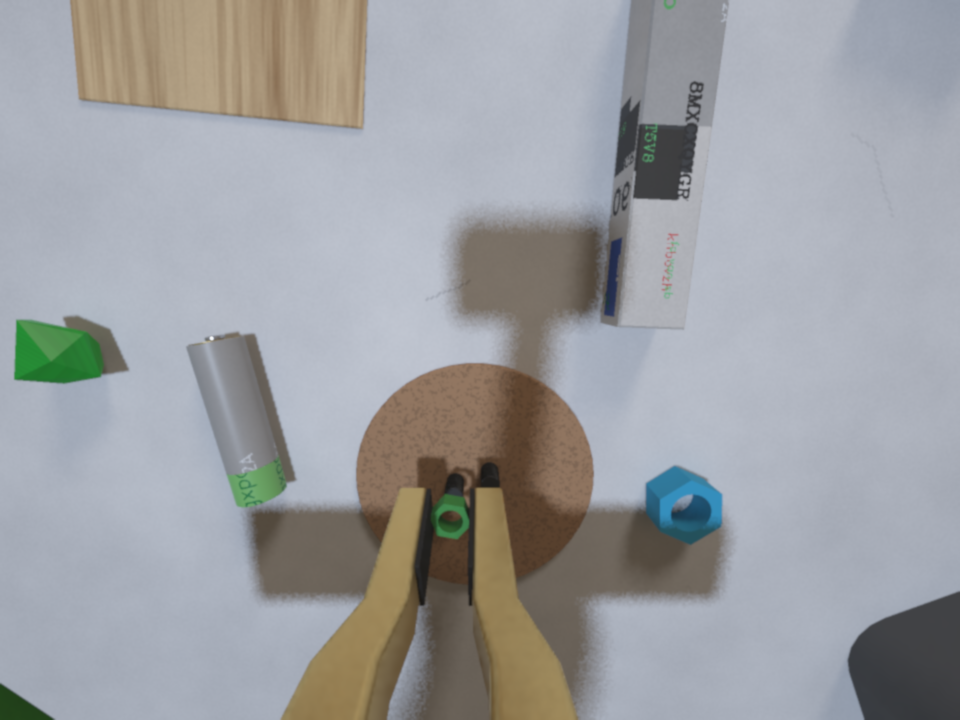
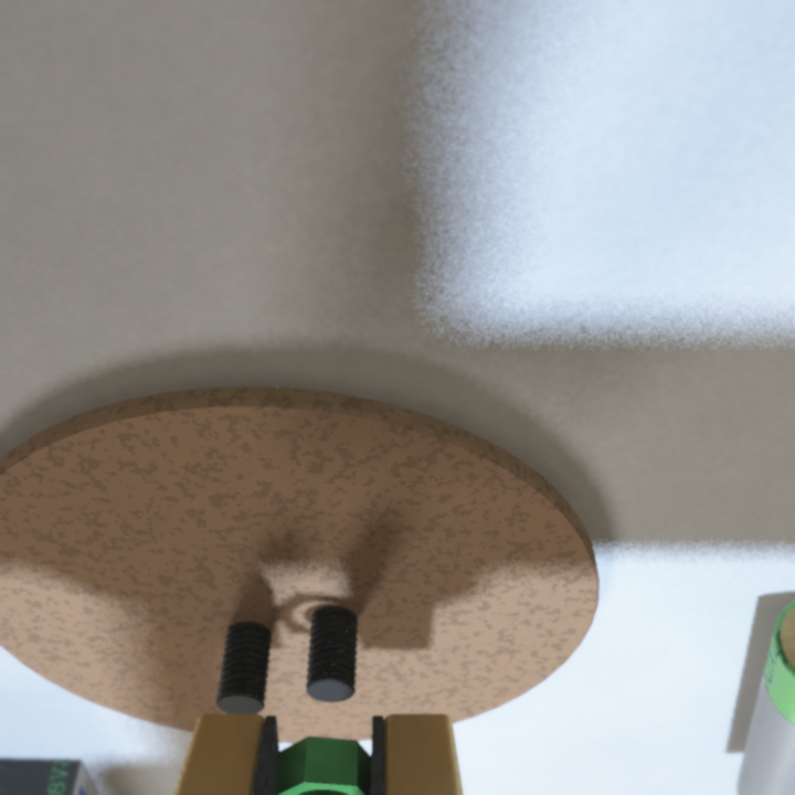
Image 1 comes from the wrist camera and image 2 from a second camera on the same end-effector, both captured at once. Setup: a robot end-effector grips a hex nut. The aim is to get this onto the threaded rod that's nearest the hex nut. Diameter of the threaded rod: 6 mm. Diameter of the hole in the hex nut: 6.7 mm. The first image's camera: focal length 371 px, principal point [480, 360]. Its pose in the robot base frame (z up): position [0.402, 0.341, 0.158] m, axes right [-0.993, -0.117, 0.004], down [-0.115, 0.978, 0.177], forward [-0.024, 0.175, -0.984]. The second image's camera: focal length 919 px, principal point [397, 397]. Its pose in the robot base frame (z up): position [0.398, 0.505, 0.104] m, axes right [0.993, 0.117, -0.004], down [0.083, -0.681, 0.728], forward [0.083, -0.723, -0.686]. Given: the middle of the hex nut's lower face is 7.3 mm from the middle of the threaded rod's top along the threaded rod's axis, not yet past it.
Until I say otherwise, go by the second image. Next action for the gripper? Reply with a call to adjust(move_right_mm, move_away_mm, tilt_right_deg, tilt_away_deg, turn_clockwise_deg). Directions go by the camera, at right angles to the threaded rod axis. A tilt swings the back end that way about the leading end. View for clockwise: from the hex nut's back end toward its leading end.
adjust(0.0, -0.2, 0, 0, 0)
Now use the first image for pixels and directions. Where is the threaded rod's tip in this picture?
[453, 497]
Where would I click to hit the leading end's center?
[451, 510]
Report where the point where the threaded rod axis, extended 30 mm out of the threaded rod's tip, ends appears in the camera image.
[444, 570]
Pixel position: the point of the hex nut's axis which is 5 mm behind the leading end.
[450, 521]
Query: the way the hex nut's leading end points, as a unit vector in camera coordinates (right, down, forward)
[0.00, -0.18, 0.98]
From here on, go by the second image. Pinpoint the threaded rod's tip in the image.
[330, 692]
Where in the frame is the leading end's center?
[326, 754]
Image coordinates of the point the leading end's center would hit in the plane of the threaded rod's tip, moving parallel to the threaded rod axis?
[330, 693]
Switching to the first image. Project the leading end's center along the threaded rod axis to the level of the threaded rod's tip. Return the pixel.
[453, 496]
